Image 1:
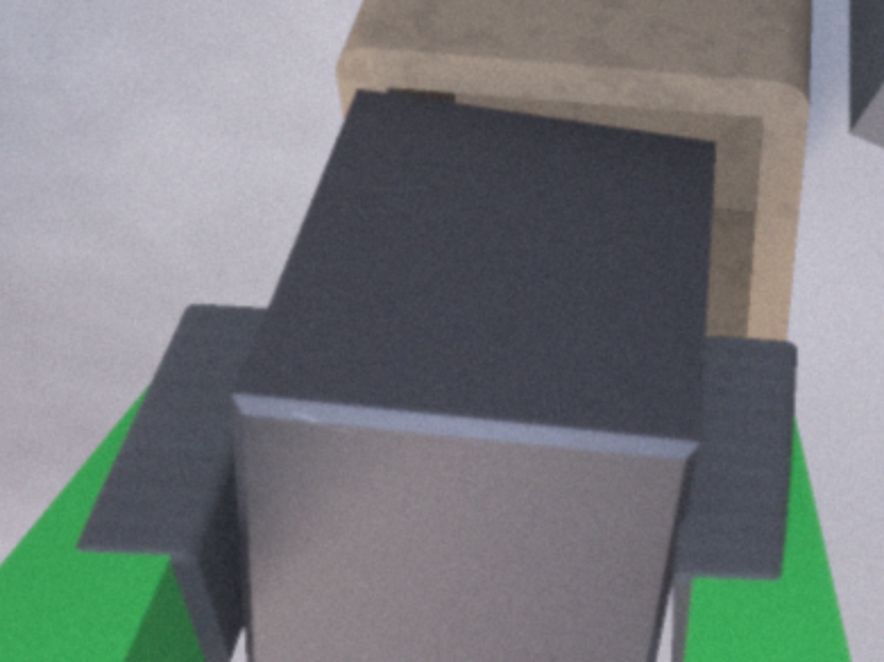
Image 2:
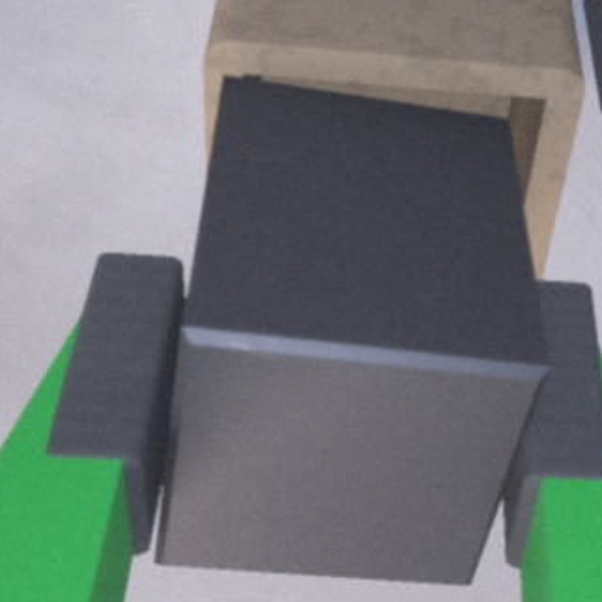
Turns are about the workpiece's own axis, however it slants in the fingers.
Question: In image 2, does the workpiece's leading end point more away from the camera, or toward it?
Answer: away
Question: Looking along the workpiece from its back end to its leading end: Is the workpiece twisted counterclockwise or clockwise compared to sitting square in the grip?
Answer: clockwise
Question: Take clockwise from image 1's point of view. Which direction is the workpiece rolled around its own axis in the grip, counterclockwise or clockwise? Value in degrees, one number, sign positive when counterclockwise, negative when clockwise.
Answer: -6
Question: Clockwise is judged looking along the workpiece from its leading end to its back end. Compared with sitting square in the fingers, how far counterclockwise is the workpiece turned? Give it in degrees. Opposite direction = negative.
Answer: 6
